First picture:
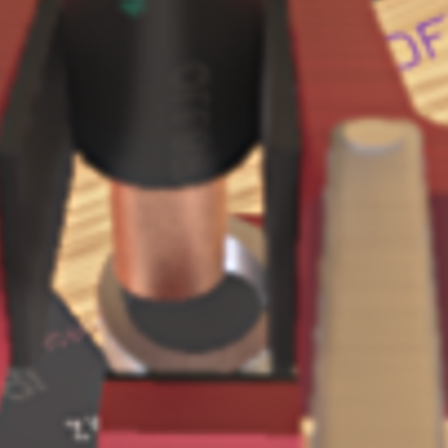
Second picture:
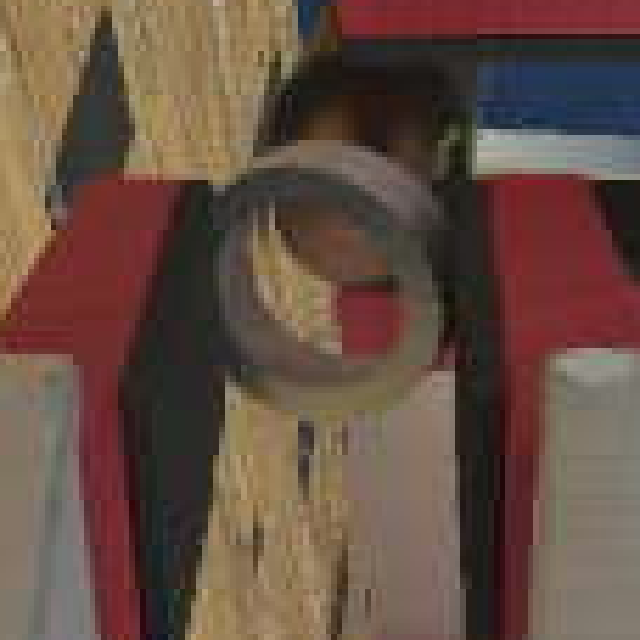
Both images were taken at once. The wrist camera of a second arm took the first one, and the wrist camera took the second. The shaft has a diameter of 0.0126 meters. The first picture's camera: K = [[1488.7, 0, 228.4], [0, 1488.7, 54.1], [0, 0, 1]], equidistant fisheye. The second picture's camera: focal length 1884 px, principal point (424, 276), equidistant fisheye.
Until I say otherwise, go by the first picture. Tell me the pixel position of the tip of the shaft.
(170, 261)

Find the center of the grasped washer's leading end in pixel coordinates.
(195, 290)

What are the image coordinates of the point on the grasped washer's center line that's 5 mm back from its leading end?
(196, 313)

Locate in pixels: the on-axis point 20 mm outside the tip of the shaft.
(174, 385)

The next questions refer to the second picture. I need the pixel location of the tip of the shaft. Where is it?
(347, 217)

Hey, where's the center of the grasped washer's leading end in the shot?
(339, 268)

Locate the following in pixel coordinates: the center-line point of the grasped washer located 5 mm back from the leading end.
(316, 291)

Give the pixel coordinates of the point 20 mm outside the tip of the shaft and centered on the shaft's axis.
(315, 317)

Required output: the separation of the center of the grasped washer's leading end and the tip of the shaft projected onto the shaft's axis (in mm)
4.6

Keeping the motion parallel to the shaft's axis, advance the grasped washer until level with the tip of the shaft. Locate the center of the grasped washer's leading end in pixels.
(346, 246)

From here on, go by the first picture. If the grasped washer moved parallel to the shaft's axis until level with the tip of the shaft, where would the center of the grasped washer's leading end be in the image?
(194, 260)

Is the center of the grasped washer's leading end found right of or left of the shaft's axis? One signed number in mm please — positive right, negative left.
2.7

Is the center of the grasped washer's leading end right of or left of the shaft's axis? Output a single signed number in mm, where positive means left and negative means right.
-2.7

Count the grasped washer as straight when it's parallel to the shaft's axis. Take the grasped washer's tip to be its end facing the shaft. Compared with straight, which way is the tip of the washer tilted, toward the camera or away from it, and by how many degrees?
Toward the camera, 15°

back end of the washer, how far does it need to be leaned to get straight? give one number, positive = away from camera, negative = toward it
-15°

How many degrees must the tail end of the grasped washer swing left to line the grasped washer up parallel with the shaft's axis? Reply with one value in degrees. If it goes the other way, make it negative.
1
